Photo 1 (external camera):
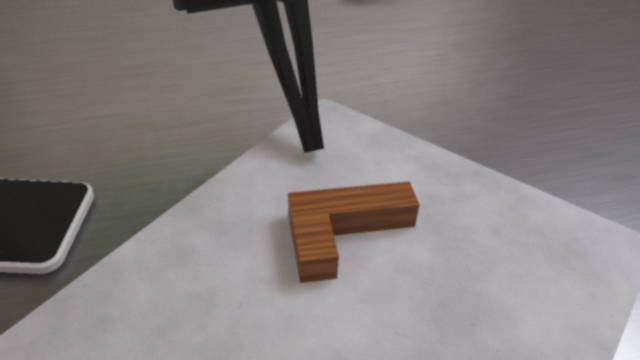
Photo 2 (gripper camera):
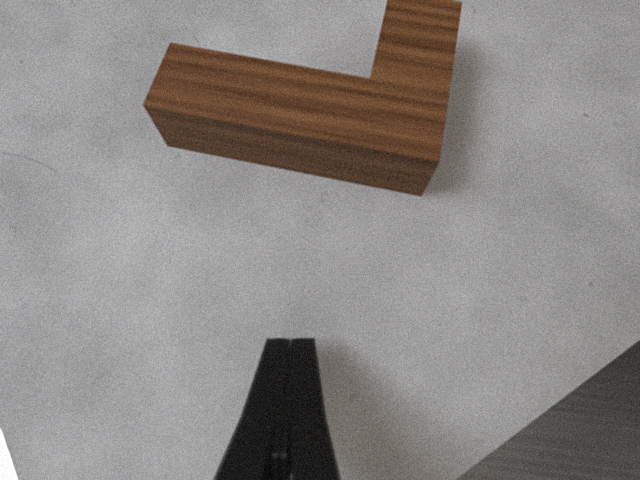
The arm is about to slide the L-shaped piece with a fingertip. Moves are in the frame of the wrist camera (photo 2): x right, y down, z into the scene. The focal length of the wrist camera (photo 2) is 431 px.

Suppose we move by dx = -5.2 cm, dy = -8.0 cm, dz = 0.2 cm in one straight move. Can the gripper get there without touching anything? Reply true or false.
true

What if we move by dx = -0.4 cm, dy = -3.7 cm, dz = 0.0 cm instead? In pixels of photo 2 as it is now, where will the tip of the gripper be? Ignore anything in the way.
[273, 207]
